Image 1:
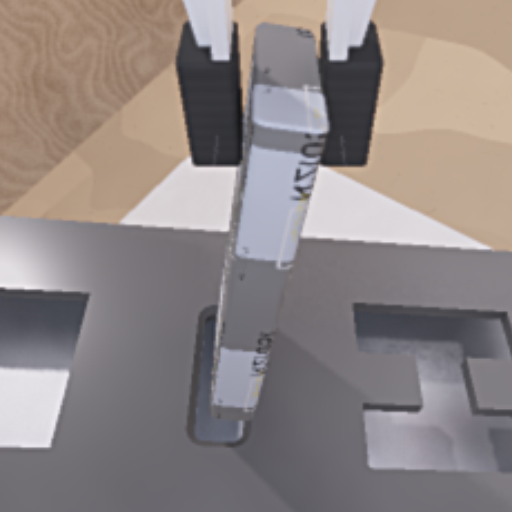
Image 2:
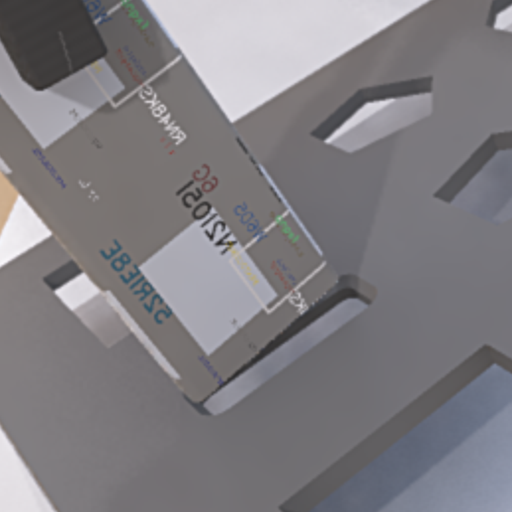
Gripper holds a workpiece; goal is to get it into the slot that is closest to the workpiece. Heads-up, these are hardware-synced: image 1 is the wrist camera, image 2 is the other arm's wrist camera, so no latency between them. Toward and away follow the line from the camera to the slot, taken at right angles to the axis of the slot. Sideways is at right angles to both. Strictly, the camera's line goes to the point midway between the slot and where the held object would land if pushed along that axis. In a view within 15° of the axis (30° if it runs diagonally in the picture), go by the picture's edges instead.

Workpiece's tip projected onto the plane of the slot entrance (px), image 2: (266,342)
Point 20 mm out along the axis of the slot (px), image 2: (239,262)
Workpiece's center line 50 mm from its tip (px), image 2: (115,140)
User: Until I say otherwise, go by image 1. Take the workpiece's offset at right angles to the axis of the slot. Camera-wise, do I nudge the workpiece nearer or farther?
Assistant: nearer
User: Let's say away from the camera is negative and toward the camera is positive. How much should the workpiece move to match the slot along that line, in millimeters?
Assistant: +2.2 mm
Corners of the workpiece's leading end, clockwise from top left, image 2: (180,386), (317,267), (340,280), (199,404)
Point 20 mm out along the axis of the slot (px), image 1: (225,333)
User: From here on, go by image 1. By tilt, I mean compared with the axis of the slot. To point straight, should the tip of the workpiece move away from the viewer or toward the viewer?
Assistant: away
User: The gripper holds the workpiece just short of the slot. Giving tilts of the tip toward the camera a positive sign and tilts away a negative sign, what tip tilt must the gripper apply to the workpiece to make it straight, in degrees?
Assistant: -7°
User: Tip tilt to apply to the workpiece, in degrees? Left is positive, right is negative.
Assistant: -3°
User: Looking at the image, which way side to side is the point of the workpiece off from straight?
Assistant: Left
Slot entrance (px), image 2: (281,341)
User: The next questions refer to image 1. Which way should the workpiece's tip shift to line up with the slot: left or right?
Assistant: Left
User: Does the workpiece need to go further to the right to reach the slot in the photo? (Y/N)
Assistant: N
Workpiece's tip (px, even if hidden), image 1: (234,359)
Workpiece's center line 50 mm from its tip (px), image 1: (259,225)
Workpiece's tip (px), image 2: (261,333)
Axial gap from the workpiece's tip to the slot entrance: 2.5 mm
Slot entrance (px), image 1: (222,370)
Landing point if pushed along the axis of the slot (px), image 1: (234,363)
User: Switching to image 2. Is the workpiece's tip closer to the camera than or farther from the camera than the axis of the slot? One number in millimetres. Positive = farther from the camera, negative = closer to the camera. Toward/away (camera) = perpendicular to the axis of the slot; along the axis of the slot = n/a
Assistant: 2.5
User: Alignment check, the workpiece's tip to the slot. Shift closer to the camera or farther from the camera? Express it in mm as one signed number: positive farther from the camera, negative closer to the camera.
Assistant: -2.5
